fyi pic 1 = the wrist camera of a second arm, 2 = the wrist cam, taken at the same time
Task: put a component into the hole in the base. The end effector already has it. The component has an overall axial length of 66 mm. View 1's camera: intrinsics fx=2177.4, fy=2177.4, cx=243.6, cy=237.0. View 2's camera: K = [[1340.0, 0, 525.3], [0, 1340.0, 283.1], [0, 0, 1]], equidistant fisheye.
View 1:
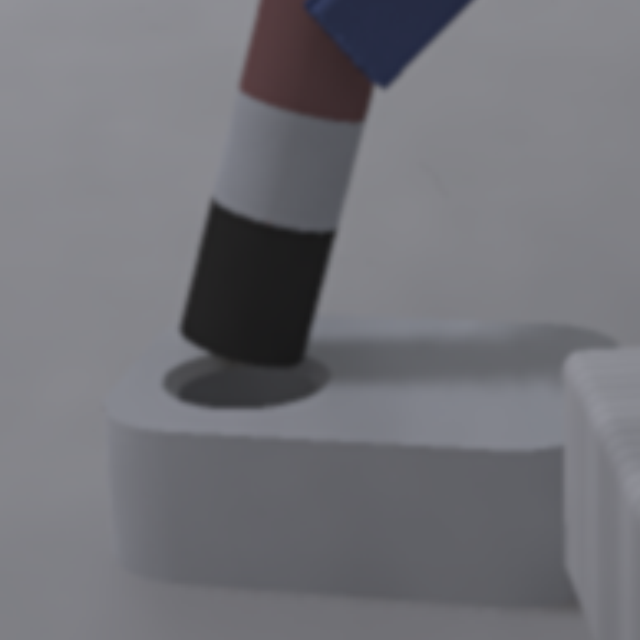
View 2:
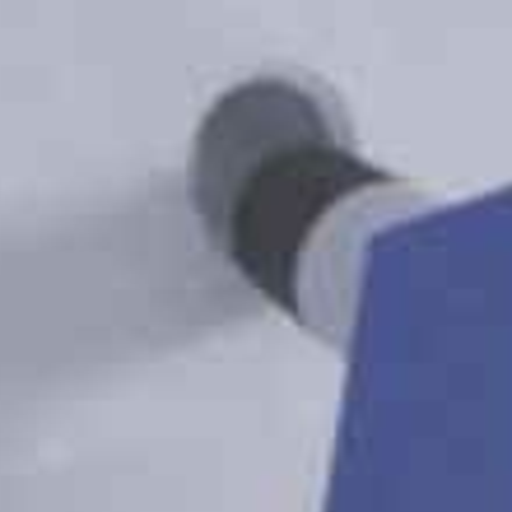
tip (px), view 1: (241, 346)
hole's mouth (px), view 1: (246, 378)
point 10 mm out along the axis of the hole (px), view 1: (243, 311)
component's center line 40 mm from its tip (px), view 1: (308, 76)
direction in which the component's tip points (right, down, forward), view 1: [-0.24, 0.94, 0.23]
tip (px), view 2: (307, 223)
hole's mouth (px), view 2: (275, 166)
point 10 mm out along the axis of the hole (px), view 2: (330, 172)
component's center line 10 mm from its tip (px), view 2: (342, 246)
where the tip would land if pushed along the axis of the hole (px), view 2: (293, 220)
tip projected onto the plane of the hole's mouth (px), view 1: (241, 362)
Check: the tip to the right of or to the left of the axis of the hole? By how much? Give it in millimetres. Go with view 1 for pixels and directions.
left, 0.6 mm
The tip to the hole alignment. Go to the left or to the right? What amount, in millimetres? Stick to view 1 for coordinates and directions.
right, 0.6 mm
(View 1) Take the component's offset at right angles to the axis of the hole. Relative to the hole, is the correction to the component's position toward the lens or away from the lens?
Toward the lens
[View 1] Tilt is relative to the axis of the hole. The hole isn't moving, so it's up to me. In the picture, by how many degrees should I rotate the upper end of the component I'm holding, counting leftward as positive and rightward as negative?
16.3°
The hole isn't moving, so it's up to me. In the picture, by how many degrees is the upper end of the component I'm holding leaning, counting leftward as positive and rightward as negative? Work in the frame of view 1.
-16.3°
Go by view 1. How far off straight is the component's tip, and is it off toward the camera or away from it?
2.9°, toward the camera
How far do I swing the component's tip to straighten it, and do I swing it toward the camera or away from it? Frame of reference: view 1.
2.9°, away from the camera
